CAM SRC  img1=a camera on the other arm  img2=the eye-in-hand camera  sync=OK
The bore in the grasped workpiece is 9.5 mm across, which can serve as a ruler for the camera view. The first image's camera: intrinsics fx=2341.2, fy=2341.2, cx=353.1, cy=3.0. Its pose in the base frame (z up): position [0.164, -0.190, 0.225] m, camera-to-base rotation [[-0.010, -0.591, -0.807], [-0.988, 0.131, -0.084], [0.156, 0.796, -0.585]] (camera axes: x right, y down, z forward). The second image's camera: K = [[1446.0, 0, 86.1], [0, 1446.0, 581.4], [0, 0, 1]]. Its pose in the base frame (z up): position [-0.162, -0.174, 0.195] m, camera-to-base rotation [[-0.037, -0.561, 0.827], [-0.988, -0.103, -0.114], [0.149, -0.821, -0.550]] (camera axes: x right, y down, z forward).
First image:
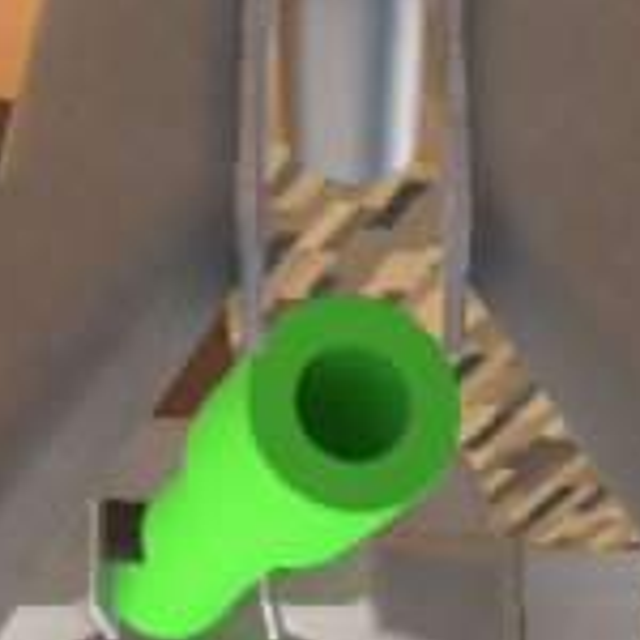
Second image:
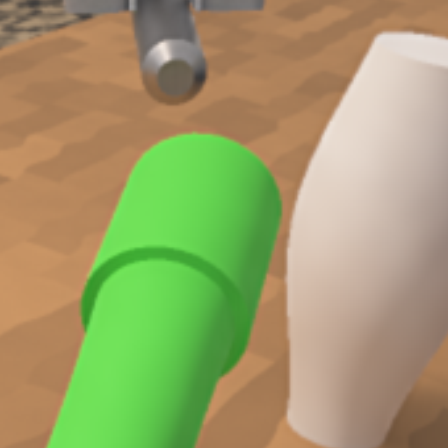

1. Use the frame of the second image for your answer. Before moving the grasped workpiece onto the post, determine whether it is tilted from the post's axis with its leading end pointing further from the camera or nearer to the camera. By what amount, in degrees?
5° nearer
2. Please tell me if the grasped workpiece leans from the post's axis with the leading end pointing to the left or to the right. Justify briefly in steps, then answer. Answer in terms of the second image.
Leading end at (203, 204)
30 mm back along its center line: (149, 365)
If it were straight, that would be at (232, 330)
The difference has a component of 89.1 px to the left
At about 10.22 px/mm, that's 89.1 / 10.22 = 8.7 mm
Its back end leans asin(8.7 / 30) = 17° that way, so its leading end points to the right
Answer: Right
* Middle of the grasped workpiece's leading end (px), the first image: (353, 402)
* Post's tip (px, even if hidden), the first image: (353, 135)
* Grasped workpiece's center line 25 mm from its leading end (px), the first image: (279, 469)
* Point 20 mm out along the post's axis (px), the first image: (353, 274)
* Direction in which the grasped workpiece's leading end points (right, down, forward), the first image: [0.26, -0.39, -0.88]
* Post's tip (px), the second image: (175, 77)
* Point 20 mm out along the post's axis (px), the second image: (187, 131)
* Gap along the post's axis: 42.7 mm
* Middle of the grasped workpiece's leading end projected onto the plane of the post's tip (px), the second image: (175, 77)
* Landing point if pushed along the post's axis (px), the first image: (353, 135)
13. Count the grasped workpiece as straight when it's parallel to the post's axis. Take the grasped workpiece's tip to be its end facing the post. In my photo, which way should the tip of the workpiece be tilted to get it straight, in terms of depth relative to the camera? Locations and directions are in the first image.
Away from the camera
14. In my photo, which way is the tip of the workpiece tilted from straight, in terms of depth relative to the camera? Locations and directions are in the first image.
Toward the camera
